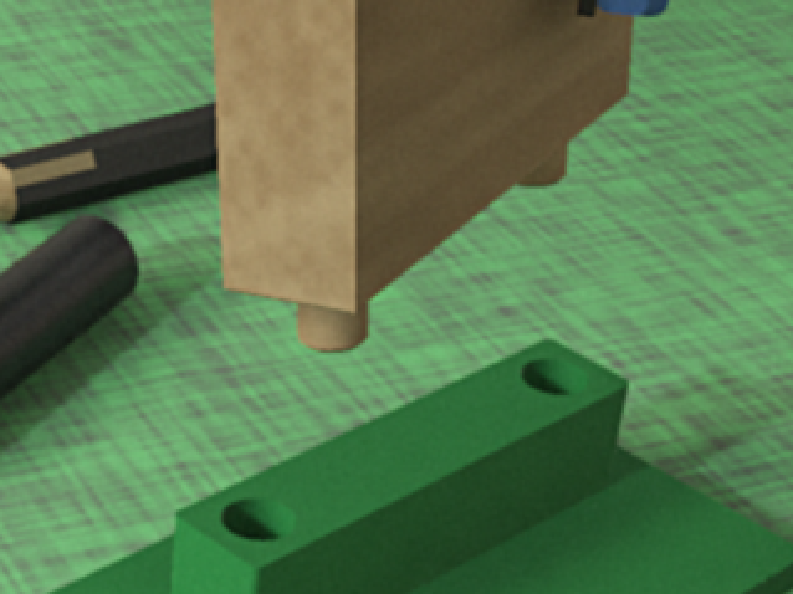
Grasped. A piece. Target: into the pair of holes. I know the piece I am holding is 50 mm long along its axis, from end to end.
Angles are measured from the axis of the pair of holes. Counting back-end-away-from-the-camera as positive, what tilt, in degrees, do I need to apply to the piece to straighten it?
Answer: -5 degrees
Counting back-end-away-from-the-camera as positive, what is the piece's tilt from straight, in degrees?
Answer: 5 degrees
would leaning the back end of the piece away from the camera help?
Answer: no
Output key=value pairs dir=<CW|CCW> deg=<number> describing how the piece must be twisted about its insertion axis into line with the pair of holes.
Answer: dir=CW deg=17
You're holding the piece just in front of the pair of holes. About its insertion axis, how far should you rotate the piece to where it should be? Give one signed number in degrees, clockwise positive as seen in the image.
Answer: +17°
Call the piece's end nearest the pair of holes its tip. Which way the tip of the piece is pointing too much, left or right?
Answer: It points too much to the right.
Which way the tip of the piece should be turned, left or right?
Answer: It should be turned to the left.
